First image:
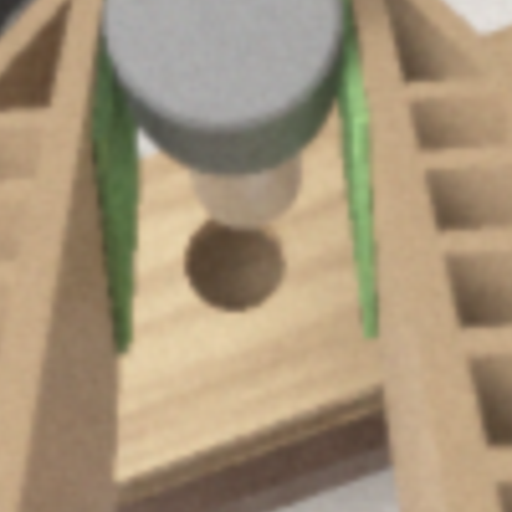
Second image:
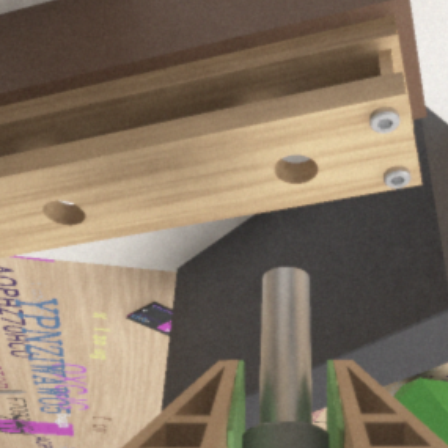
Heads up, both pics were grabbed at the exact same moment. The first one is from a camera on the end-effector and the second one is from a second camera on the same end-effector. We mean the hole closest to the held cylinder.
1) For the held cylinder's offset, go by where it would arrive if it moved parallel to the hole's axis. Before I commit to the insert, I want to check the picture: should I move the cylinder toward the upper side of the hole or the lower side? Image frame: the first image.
Move it toward the lower side in the picture.
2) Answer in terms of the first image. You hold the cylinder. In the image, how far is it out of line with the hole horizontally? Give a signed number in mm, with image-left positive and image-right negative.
-2.2 mm
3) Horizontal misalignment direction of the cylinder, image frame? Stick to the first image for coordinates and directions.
right
